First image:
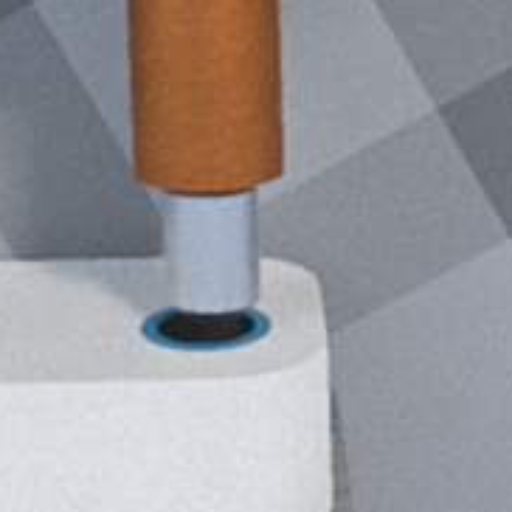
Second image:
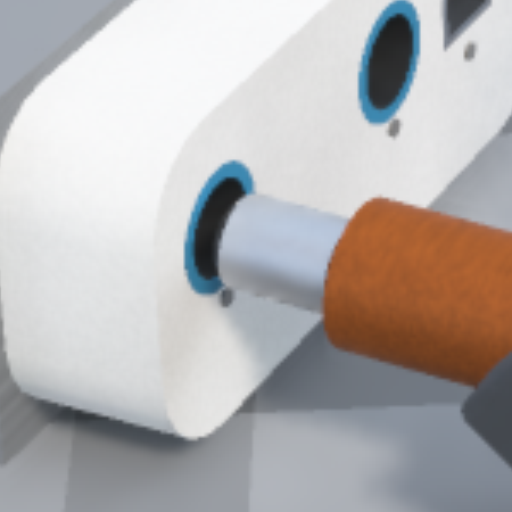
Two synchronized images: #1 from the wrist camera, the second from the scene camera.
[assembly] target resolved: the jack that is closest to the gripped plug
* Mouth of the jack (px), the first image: x=205, y=326
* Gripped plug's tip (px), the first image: x=213, y=309
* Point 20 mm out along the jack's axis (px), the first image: x=196, y=129
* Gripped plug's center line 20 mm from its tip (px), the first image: x=206, y=111
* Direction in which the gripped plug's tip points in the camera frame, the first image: [0.04, 0.99, 0.12]
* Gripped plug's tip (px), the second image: x=230, y=237
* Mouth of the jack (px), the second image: x=220, y=228
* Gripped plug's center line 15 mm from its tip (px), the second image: x=371, y=276
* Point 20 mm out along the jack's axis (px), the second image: x=407, y=275
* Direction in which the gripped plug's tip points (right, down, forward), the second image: [-0.93, -0.22, 0.28]
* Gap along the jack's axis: 0.17 cm
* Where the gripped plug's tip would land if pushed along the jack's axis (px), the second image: x=215, y=233
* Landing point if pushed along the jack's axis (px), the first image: x=214, y=325
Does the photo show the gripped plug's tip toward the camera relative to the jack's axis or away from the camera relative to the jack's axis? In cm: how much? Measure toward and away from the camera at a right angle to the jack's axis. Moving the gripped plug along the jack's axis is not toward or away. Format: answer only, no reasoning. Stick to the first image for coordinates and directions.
0.00 cm
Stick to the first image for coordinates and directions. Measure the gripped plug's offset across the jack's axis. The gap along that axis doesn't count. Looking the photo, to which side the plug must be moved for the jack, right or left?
Left
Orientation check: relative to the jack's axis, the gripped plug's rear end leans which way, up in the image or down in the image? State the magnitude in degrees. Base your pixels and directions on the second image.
Down, 1 degree
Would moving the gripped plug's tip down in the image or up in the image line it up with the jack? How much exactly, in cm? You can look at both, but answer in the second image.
Up, 0.06 cm
